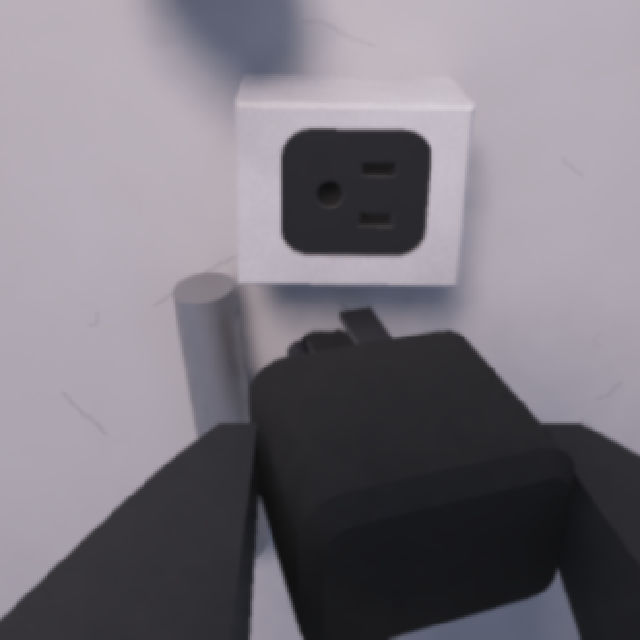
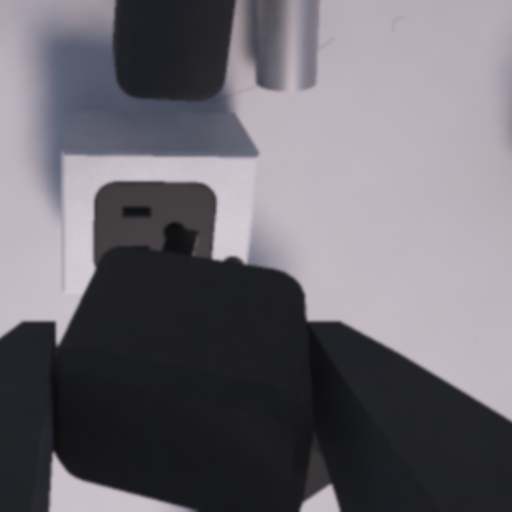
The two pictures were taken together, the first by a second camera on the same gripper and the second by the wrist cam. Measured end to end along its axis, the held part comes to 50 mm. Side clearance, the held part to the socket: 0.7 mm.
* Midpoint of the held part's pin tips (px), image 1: (328, 344)
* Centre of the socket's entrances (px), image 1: (355, 194)
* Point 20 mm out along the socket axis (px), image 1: (362, 230)
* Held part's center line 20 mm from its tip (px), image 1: (365, 412)
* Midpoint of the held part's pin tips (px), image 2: (206, 259)
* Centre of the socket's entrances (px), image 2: (153, 231)
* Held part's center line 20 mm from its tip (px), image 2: (194, 318)
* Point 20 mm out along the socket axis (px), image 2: (161, 274)
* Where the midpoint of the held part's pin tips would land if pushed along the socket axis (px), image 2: (182, 181)
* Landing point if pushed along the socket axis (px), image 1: (322, 256)

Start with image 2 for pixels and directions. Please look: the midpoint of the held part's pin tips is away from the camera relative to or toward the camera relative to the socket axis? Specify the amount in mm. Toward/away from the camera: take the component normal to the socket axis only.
Toward, 13.9 mm

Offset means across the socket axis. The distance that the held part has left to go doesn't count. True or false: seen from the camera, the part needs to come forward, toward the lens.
False

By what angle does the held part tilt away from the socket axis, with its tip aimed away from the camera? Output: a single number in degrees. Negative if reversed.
4

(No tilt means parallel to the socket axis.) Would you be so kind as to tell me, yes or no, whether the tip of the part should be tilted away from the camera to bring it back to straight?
No

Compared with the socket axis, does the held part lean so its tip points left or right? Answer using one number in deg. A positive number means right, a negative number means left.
15

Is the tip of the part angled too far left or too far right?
Too far right

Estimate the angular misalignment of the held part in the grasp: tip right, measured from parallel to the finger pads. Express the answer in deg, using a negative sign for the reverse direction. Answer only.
16

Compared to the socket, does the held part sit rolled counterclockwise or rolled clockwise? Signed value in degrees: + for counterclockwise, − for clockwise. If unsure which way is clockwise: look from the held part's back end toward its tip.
1
